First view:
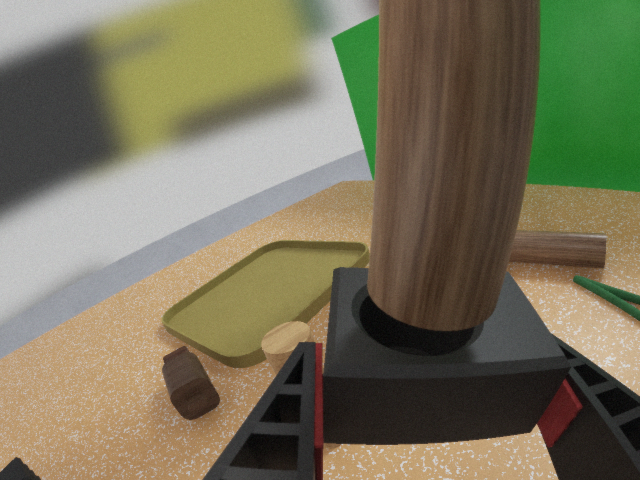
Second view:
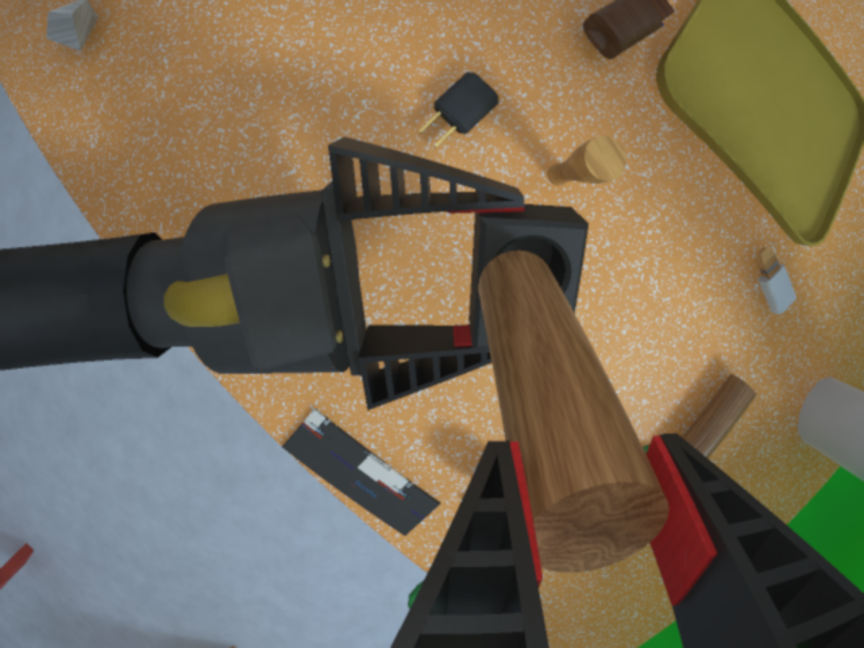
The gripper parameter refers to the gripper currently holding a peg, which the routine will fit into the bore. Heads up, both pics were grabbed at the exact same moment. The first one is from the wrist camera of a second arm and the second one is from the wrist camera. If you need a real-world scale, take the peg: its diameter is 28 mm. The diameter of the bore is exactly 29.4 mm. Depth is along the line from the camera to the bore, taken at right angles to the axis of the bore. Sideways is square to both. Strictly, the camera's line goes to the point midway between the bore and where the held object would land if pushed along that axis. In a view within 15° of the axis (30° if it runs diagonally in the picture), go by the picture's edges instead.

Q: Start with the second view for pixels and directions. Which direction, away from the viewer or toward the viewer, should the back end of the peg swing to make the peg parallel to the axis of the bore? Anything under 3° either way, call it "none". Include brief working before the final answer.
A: If it were straight, the peg would be seen about 26° from end-on
It's seen about 26° from end-on
Its back end leans 26 - 26 = 0°
So: none
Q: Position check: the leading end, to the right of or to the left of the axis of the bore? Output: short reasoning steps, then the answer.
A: Leading end at [516, 286], bore at [530, 275]
Gap along the axis ≈ 11.0 mm
Pushed straight in, it lands at [511, 274]
Its miss has a component of 17.3 px to the left
Scale that way ≈ 2.53 px/mm
Offset = 17.3 / 2.53 = 6.8 mm
So: left
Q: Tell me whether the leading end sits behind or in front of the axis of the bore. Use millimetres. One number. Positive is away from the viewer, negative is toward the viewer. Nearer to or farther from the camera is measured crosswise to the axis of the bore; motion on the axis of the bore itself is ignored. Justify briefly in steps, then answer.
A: The second view: leading end at [516, 286], bore at [530, 275]
The first view: leading end at [432, 288], bore at [418, 309]
Let g be the gap along the axis, d the offset away from the second view's camera, and s the offset to the right in the second view
s ≈ -6.8 mm
In the second view it looks 1.4 mm out along the axis: 0.42 g + 0.9 d + 0.04 s = 1.4
In the first view it looks 4.8 mm out along the axis: 0.82 g + 0.39 d + 0.43 s = 4.8
Solving: g = 11.0 mm, d = -3.3 mm
So: -3.3
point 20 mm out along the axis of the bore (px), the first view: [431, 234]
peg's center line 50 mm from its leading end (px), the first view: [459, 34]
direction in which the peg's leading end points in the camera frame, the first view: [0.00, 0.91, 0.43]
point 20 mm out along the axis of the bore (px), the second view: [540, 296]
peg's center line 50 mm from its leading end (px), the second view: [542, 360]
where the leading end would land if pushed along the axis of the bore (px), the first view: [424, 328]
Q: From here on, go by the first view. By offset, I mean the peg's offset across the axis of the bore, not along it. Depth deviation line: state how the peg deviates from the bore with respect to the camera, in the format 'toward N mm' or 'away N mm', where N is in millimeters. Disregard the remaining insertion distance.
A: toward 7.2 mm
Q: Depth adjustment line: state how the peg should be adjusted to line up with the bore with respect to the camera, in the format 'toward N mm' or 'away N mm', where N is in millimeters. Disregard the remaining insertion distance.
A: away 7.2 mm
